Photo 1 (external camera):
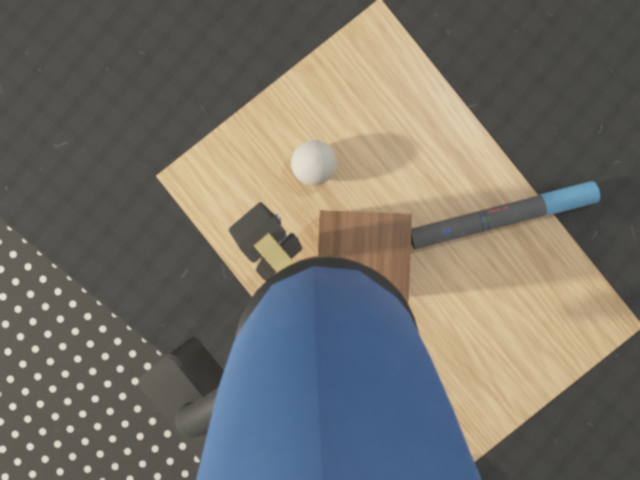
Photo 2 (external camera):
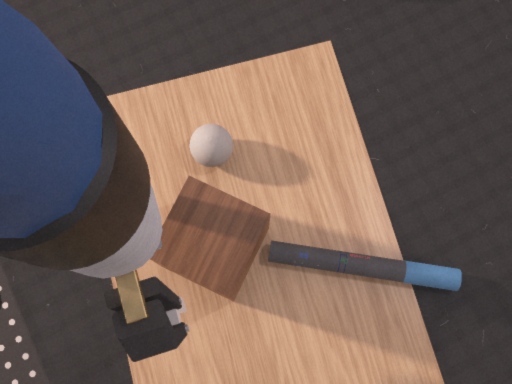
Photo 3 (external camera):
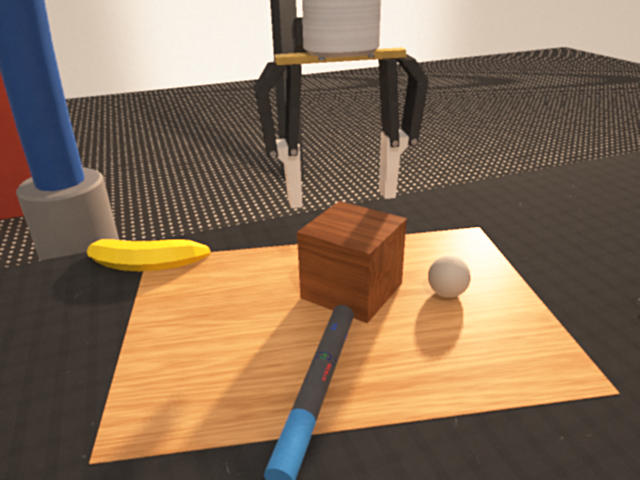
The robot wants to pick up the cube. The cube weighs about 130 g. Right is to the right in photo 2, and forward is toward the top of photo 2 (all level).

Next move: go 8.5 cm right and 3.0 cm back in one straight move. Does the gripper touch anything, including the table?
No.
